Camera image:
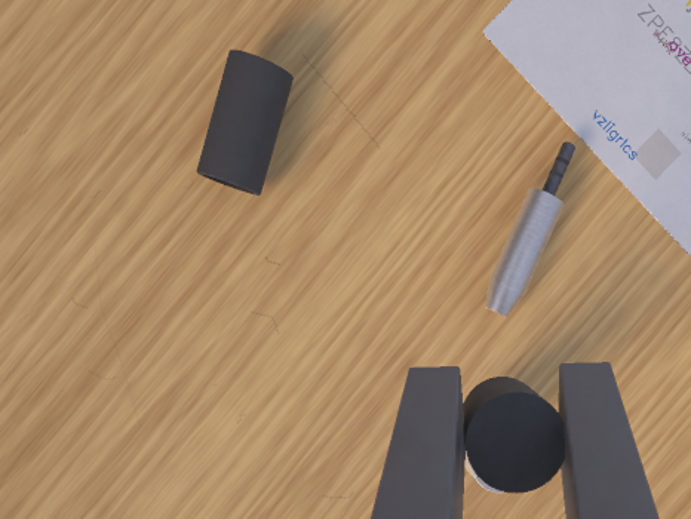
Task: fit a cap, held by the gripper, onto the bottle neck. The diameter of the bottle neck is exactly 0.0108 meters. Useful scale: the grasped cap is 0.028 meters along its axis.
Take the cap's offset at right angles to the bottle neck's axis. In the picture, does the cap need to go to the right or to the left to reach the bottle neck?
It needs to go to the right.
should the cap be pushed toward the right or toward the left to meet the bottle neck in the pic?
toward the right
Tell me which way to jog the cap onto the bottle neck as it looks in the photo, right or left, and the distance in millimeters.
Right, 0.6 millimeters
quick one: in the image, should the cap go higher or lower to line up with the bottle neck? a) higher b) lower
b
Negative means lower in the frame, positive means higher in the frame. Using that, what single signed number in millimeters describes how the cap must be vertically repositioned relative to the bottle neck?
-11.5 mm
